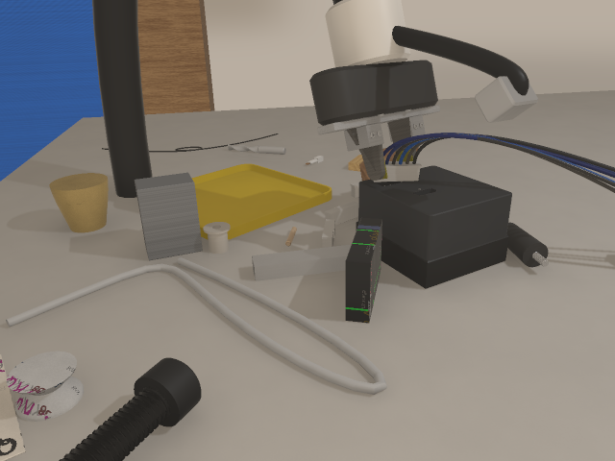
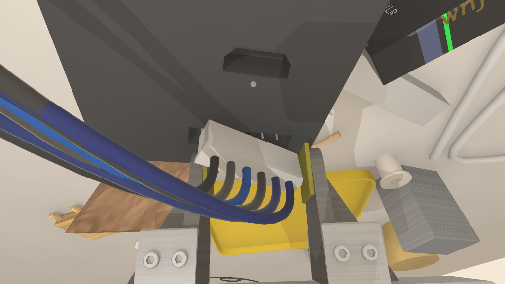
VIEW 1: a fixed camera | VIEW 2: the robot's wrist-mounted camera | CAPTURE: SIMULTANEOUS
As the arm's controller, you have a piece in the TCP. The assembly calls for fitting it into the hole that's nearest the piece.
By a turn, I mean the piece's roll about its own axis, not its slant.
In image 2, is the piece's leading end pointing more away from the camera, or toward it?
away
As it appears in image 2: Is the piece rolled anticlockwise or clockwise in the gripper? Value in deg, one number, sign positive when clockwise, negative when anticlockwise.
31
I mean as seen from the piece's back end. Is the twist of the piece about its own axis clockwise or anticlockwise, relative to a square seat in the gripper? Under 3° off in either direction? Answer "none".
clockwise
